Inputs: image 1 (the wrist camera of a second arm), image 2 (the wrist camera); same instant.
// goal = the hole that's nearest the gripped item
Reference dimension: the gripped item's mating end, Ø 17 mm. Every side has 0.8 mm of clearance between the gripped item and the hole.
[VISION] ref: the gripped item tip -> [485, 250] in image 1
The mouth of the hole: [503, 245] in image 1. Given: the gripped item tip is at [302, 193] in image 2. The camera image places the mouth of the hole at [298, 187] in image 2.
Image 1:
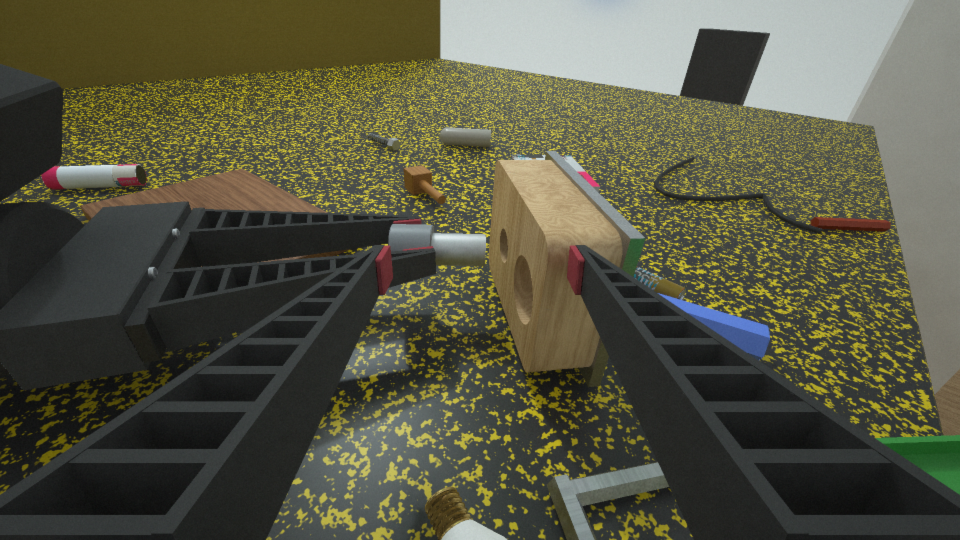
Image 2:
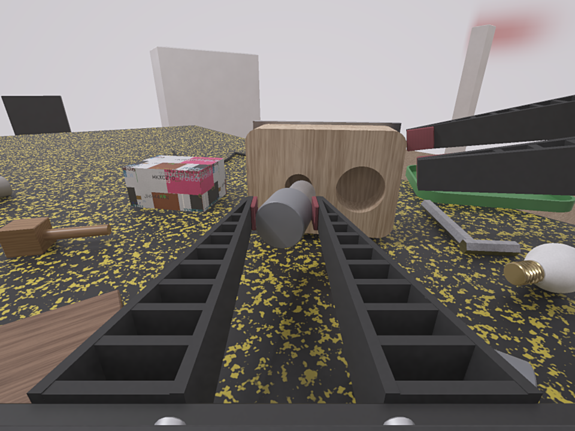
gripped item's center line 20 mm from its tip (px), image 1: [447, 249]
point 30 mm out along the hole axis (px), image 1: [448, 247]
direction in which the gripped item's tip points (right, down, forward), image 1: [1.00, 0.02, 0.03]
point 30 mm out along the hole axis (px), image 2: [293, 203]
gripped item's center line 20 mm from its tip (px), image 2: [294, 204]
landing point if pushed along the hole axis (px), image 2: [303, 188]
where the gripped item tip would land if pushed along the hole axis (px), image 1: [505, 249]
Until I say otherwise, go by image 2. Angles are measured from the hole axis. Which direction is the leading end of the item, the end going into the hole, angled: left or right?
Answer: right
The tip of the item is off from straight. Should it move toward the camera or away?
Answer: away
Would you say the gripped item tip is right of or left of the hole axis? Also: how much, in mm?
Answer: 3.6 mm right
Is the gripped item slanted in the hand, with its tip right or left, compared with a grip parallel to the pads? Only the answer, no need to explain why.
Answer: right
